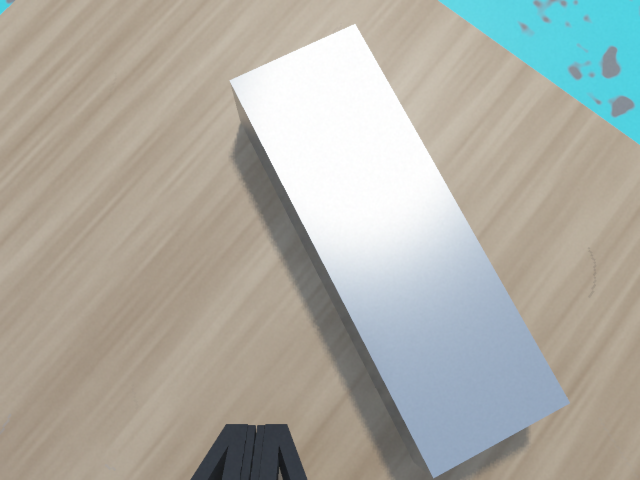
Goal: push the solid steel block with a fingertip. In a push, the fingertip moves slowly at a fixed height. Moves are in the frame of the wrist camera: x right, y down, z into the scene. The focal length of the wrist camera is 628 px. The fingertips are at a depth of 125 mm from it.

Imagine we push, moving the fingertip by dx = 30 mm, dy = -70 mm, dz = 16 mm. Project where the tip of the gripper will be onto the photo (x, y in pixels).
[395, 102]

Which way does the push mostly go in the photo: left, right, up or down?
up

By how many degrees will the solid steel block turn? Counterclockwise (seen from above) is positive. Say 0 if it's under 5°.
-24

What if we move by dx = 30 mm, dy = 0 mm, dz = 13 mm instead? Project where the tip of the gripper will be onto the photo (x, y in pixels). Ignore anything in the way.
[397, 415]

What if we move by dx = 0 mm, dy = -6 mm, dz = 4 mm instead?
[259, 399]
